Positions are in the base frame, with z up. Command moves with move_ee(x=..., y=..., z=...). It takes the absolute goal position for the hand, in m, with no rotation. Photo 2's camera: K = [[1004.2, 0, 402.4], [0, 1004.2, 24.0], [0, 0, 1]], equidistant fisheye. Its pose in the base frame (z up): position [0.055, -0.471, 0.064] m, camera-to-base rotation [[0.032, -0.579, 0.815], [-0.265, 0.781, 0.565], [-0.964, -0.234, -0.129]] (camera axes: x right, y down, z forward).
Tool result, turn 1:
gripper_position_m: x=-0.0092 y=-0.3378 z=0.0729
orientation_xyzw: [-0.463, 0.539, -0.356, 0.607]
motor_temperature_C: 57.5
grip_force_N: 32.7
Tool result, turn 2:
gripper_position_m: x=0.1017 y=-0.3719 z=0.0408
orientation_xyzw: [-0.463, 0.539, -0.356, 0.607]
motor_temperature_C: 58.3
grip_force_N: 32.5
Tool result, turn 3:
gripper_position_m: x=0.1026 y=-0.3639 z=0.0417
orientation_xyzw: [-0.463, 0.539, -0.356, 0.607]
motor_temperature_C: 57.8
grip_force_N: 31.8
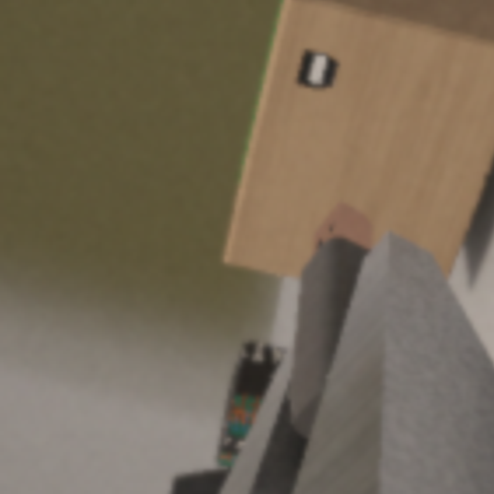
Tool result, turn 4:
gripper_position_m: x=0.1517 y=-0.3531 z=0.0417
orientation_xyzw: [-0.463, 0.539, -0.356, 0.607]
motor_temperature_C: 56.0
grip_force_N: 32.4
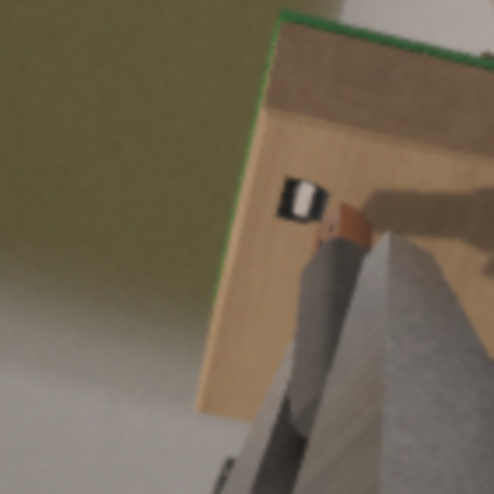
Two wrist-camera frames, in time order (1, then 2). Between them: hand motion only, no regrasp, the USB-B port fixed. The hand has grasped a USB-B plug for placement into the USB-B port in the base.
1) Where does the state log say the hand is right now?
x=0.1517 y=-0.3531 z=0.0417
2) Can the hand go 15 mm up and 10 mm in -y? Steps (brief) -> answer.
Now at x=0.1517 y=-0.3531 z=0.0417
Move by x=0.0000 y=-0.0100 z=0.0150
x: 0.1517 + 0.0000 = 0.1517
y: -0.3531 - 0.0100 = -0.3631
z: 0.0417 + 0.0150 = 0.0567
=> move_ee(x=0.1517, y=-0.3631, z=0.0567)
